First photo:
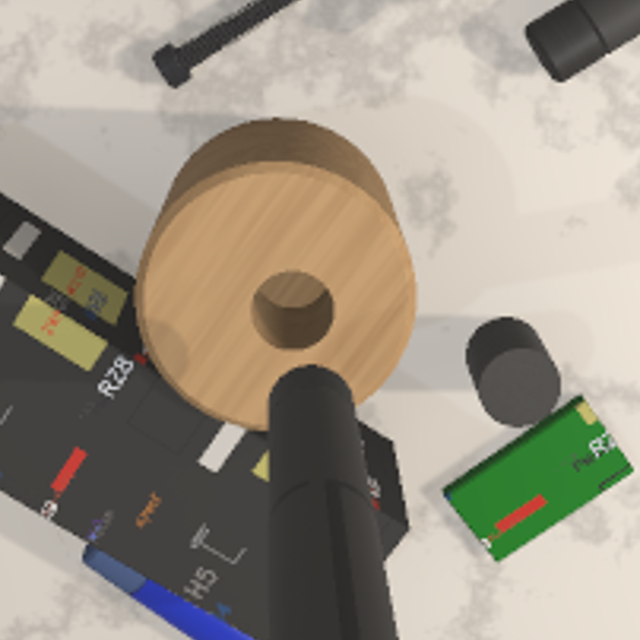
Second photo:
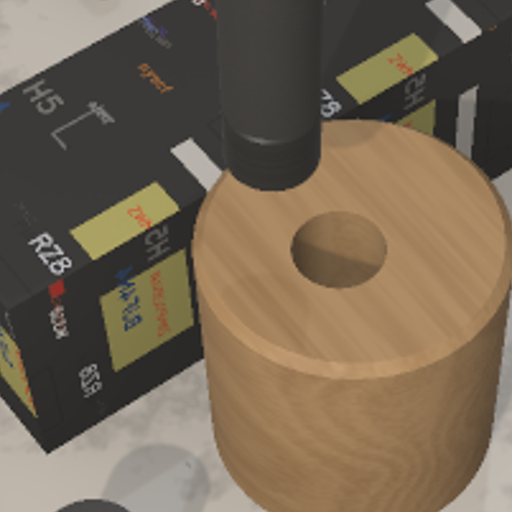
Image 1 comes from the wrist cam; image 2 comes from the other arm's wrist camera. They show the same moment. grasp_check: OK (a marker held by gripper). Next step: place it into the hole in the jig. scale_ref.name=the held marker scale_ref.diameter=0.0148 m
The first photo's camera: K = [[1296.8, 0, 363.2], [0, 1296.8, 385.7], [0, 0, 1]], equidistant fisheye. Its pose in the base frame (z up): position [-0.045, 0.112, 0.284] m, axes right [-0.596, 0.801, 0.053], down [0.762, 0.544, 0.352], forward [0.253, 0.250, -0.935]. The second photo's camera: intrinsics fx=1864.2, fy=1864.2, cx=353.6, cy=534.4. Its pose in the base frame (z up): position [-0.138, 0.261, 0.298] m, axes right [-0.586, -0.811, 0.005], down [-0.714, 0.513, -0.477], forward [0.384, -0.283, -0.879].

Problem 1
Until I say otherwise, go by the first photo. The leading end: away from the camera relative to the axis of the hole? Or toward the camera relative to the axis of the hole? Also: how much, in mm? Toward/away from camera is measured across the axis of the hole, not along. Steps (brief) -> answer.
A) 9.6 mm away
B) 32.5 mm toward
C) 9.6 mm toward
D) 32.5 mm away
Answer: The first photo: leading end at x=310, y=404, hole at x=292, y=311
The second photo: leading end at x=272, y=156, hole at x=338, y=249
Let g be the gap along the axis, d the offset away from the first photo's camera, and s the offset to the right in the first photo
s ≈ 2.8 mm
In the first photo it looks 16.0 mm out along the axis: 0.3 g + 0.95 d - 0.02 s = 16.0
In the second photo it looks 14.0 mm out along the axis: 0.6 g + 0.24 d - 0.76 s = 14.0
Solving: g = 23.0 mm, d = 9.6 mm
So: A
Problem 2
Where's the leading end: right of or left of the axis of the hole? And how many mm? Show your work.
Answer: Leading end at x=310, y=404, hole at x=292, y=311
Gap along the axis ≈ 22.8 mm
Pushed straight in, it lands at x=308, y=359
Its miss has a component of 15.0 px right
Scale that way ≈ 5.34 px/mm
Offset = 15.0 / 5.34 = 2.8 mm
So: Right, 2.8 mm
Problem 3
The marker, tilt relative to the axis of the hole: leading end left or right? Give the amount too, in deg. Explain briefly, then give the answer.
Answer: Leading end at x=310, y=404
50 mm back along its center line: x=322, y=527
If it were straight, that would be at x=316, y=537
The difference has a component of 6.2 px right
At about 7.34 px/mm, that's 6.2 / 7.34 = 0.8 mm
Its rear end leans asin(0.8 / 50) = 1° that way, so its leading end points left
So: Left, 1°
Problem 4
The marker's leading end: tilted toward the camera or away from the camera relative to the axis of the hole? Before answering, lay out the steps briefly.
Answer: If it were straight, the marker would be seen about 21° from end-on
It's seen about 20° from end-on
Its rear end leans 21 - 20 = 1° toward the camera, so its leading end points away from the camera
So: Away
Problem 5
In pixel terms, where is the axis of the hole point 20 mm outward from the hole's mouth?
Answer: x=292, y=346
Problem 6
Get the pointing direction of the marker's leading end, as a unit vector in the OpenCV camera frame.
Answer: [-0.07, -0.32, 0.94]
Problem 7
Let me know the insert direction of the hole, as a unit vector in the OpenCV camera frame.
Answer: [-0.05, -0.35, 0.93]
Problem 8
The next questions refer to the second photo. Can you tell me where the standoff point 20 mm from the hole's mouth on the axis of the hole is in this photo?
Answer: x=338, y=169
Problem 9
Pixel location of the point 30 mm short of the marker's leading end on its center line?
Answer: x=270, y=17
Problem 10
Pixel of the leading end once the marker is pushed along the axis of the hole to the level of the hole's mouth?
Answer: x=276, y=248
